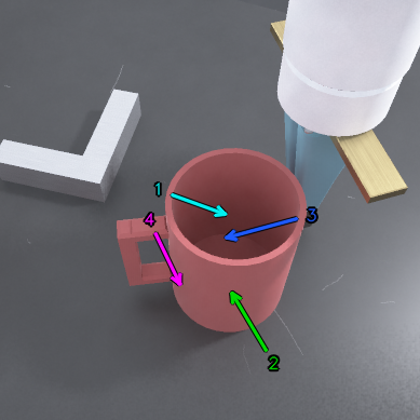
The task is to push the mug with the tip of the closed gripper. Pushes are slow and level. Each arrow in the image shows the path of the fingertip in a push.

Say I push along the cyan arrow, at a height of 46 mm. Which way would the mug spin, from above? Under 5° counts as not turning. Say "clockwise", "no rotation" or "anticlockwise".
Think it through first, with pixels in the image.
The push goes from (172, 195) to (225, 214).
In the image, it goes mostly right.
The center of mass is at (220, 252). Projected to the push's height, it's at (220, 247).
The push's line passes above the center of mass.
Pushing right, above the center of mass, turns it clockwise.
Answer: clockwise
